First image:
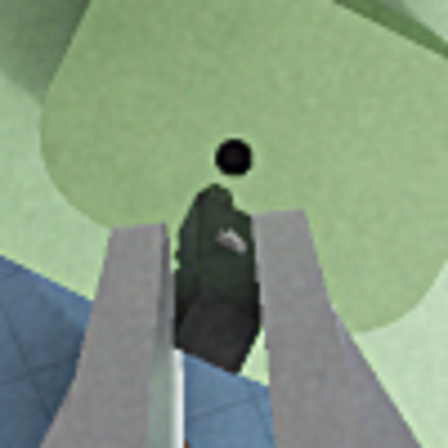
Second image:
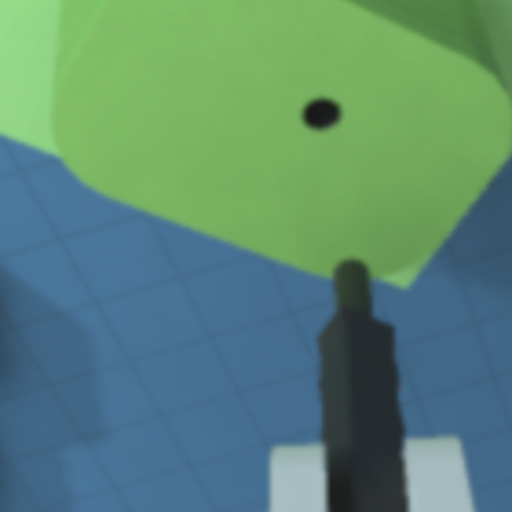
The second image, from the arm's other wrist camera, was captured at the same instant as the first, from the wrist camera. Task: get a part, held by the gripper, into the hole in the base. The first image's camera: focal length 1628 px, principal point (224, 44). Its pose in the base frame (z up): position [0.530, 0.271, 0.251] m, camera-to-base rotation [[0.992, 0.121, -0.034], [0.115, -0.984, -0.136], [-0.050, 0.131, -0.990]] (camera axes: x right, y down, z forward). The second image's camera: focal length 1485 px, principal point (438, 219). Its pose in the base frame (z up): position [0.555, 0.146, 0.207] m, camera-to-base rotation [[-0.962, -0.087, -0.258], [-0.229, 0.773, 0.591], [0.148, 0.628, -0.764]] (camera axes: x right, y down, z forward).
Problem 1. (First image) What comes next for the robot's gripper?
Swing the part's back end 4° to the left, pivoting on its tip. Move the part 0.0007 m to the right and 0.0009 m toward the bottom of the picture. Then slide it straight in.
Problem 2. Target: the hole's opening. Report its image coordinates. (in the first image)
(234, 158)
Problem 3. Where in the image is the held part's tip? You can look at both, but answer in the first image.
(215, 202)
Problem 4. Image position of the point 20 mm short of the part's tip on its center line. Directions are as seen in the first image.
(216, 264)
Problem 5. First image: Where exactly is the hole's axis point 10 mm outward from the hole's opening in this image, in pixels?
(229, 177)
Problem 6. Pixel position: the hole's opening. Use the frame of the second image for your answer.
(321, 114)
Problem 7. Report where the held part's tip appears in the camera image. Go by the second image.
(351, 272)
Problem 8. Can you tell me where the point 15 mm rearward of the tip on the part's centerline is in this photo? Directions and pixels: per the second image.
(359, 380)
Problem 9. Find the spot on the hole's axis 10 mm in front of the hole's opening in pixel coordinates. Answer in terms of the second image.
(330, 170)
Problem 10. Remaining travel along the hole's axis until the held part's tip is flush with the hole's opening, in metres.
0.0250 m
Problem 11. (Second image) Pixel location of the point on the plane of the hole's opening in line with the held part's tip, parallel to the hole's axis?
(327, 120)
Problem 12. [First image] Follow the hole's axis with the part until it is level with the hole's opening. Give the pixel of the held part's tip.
(227, 150)
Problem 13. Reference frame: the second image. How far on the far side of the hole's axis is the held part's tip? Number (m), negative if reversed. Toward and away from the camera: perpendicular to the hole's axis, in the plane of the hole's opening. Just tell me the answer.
0.0010
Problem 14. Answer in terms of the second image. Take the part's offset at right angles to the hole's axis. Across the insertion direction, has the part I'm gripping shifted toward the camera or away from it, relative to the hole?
It has shifted away from the camera.
